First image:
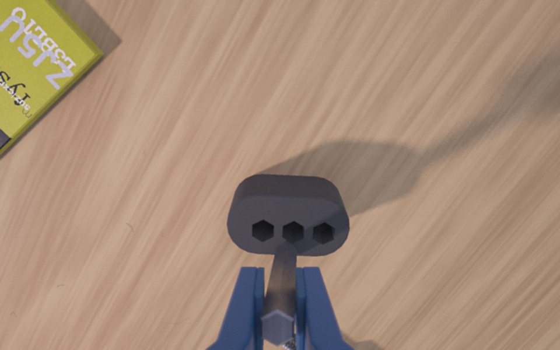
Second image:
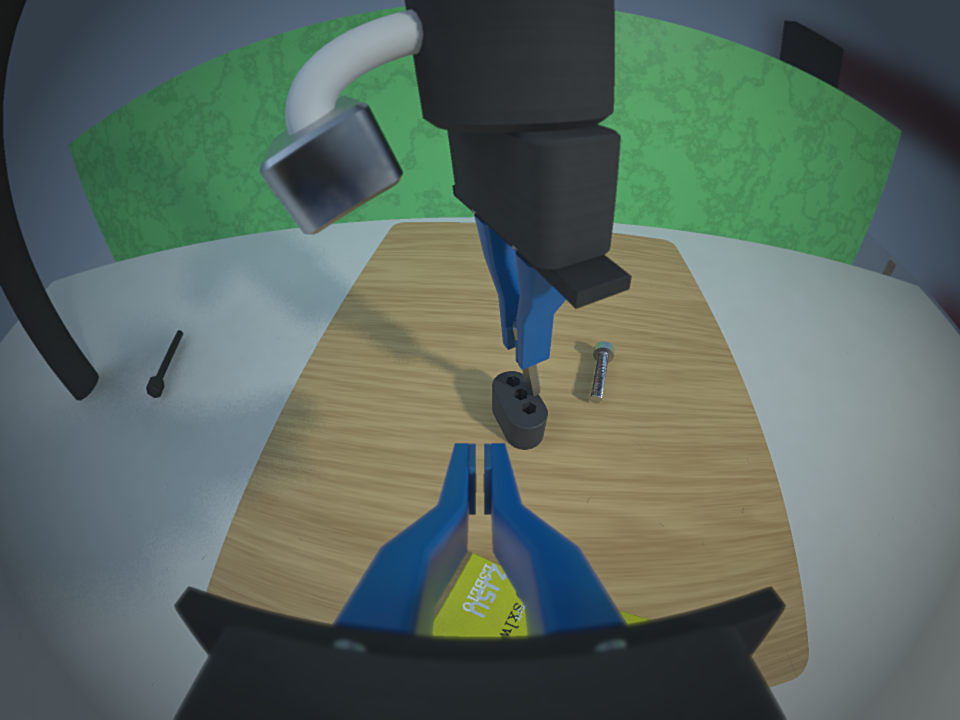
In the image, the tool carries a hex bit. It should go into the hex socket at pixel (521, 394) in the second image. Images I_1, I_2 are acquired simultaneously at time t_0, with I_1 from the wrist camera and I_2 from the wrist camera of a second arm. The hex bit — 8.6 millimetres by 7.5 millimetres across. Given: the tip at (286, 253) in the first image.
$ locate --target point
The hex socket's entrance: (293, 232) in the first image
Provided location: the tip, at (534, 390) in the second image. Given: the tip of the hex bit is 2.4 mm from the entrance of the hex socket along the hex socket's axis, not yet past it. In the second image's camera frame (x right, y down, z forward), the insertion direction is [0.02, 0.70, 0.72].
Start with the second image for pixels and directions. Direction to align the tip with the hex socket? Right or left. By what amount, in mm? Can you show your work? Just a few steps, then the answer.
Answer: Tip at (534, 390), hex socket at (521, 394)
Gap along the axis ≈ 2.4 mm
Pushed straight in, it lands at (533, 393)
Its miss has a component of 12.4 px right
Scale that way ≈ 1.72 px/mm
Offset = 12.4 / 1.72 = 7.2 mm
=> 7.2 mm left
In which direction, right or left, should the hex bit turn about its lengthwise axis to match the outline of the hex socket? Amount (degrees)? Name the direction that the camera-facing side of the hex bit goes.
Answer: 3° left
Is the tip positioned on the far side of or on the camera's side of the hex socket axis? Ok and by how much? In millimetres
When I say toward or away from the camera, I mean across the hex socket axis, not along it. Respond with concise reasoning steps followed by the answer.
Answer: The second image: tip at (534, 390), hex socket at (521, 394)
The first image: tip at (286, 253), hex socket at (293, 232)
Let g be the gap along the axis, d the offset away from the second image's camera, and s the offset to the right in the second image
s ≈ 7.2 mm
In the second image it looks 2.9 mm out along the axis: 0.63 g + 0.77 d - 0.02 s = 2.9
In the first image it looks -2.9 mm across the axis (right is positive): 0.8 d - 0.6 s = -2.9
Solving: g = 2.7 mm, d = 1.8 mm
=> 1.8 mm to the far side
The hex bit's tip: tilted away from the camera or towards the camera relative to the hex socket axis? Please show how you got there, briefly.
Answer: Tip at (534, 390)
20 mm back along its center line: (530, 371)
If it were straight, that would be at (537, 366)
The difference has a component of 4.6 px towards the camera
At about 1.36 px/mm, that's 4.6 / 1.36 = 3.4 mm
Its rear end leans asin(3.4 / 20) = 10° that way, so its tip points away from the camera
=> away
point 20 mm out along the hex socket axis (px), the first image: (295, 261)
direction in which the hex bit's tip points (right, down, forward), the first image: [0.05, -0.09, 0.99]
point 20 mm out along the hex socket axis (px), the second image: (523, 370)
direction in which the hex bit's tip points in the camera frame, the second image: [0.21, 0.58, 0.79]
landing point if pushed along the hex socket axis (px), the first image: (286, 249)
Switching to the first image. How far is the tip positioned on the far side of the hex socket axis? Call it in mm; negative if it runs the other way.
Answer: 7.0
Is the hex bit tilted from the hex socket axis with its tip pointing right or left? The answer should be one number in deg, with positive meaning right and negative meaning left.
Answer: 2
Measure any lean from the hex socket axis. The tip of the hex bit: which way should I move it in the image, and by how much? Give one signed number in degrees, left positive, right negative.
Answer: 2°
